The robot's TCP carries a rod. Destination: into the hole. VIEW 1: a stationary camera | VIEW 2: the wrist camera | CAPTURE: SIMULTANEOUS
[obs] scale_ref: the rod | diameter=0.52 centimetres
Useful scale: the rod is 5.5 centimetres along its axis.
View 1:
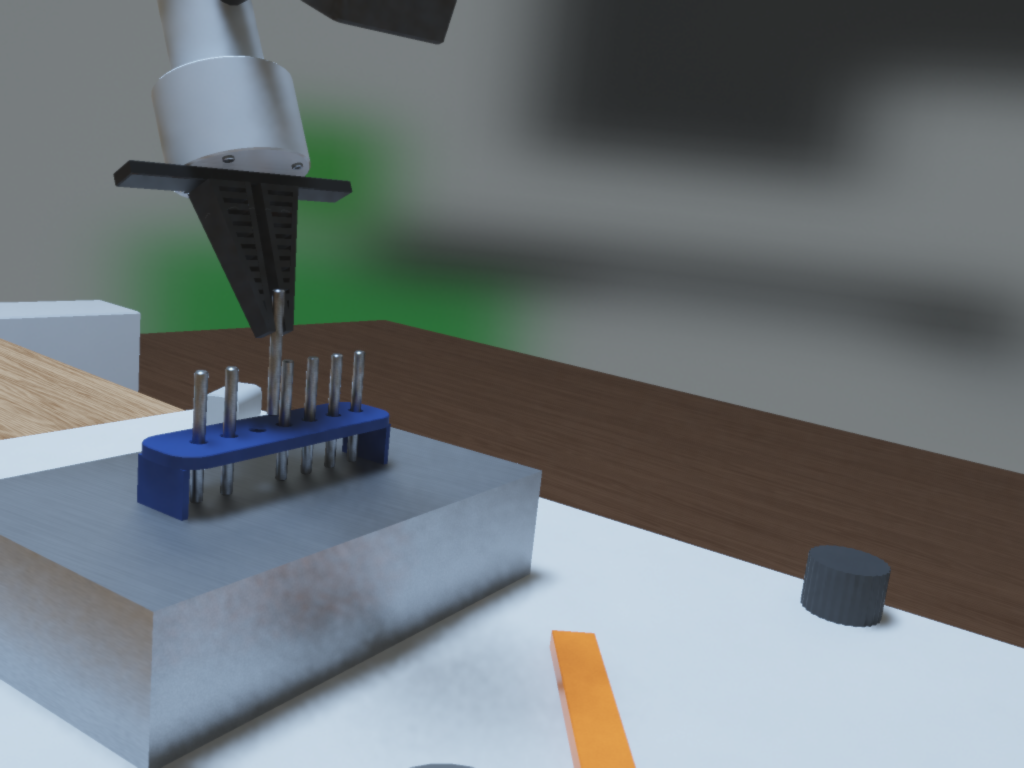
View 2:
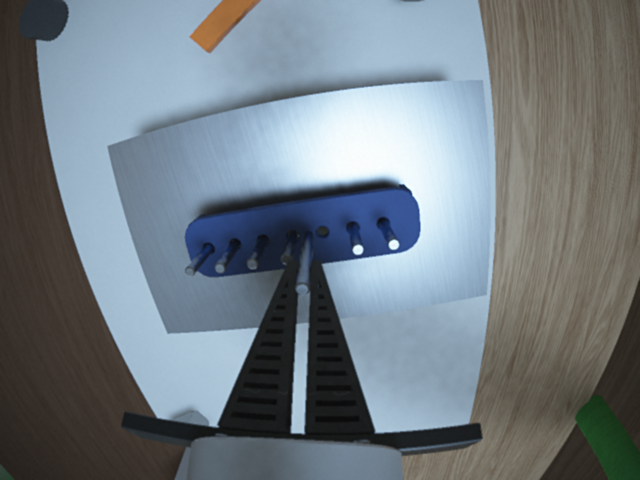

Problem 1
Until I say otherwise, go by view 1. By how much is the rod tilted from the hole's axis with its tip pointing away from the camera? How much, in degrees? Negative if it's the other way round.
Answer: 0

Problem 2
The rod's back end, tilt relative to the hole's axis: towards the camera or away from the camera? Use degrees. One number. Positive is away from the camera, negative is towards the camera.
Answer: 0

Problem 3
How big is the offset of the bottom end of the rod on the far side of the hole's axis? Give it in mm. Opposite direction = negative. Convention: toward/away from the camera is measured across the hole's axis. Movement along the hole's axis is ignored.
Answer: 3.5

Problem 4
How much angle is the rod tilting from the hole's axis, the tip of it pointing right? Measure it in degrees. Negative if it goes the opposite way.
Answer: 0
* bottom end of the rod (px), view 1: (272, 414)
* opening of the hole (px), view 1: (257, 429)
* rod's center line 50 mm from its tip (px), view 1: (278, 301)
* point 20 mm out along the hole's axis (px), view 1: (260, 384)
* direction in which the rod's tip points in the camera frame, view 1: [-0.10, 0.97, 0.21]
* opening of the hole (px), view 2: (322, 232)
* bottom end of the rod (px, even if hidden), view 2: (308, 235)
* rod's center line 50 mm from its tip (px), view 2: (303, 282)
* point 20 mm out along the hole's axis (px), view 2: (322, 246)
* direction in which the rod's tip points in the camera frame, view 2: [0.01, -0.35, 0.94]
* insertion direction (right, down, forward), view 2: [0.02, -0.35, 0.94]
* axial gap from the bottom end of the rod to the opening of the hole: 6.1 mm
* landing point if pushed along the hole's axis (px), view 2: (309, 231)
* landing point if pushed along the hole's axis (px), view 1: (271, 428)
